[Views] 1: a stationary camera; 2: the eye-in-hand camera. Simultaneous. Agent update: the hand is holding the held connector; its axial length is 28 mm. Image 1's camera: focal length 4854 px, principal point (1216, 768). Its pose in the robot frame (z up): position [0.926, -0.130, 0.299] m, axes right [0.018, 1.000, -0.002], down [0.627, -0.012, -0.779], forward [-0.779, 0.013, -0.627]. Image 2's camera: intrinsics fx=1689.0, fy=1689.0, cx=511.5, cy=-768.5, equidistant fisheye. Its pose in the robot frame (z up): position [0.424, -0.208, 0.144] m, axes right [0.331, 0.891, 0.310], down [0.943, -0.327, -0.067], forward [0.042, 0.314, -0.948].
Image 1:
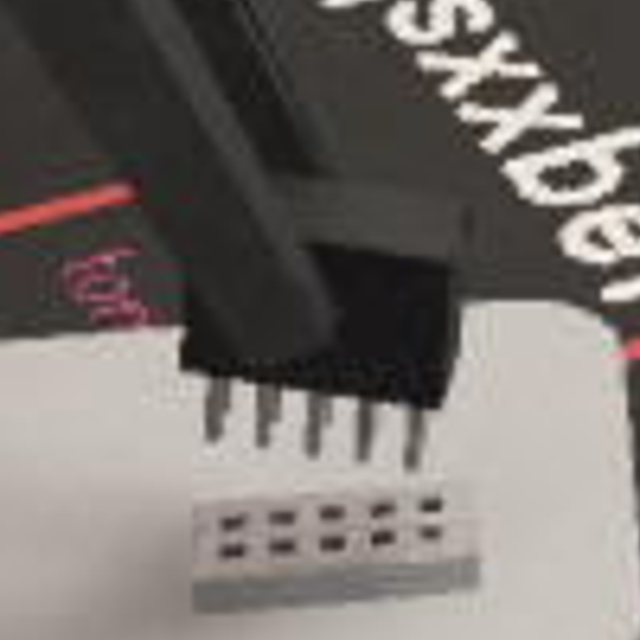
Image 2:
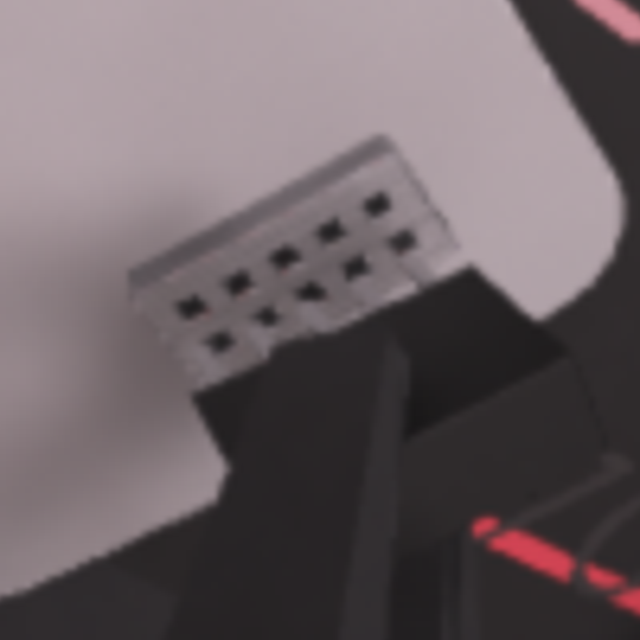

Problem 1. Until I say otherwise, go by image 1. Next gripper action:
Tilt the held connector's rear end 9 deg left, pivoting on its leading end. Twist it 11 deg counterclockwise, as seen from its rear end. Shift the held connector 0.9 mm toward the camera. Then slide it straight in.
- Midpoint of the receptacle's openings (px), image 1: (332, 527)
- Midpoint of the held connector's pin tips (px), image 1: (317, 438)
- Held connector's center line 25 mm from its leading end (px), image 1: (327, 233)
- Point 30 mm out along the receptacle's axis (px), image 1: (297, 284)
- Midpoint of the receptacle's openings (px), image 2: (299, 277)
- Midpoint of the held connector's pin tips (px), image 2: (315, 329)
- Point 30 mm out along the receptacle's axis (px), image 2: (376, 455)
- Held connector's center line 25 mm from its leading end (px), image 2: (429, 466)
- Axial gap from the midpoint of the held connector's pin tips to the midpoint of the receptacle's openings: 10.6 mm
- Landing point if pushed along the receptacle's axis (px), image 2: (291, 272)
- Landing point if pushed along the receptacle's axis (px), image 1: (329, 522)
